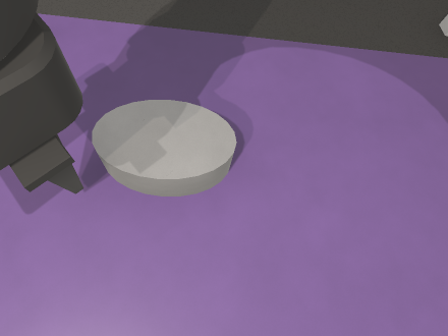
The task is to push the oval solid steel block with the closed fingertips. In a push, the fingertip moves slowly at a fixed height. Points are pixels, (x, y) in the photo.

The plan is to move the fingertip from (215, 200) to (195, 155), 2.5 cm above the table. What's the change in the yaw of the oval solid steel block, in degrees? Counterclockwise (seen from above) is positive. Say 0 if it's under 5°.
18

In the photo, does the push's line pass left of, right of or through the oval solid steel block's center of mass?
Right of it

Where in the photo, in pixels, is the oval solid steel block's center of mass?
(165, 148)
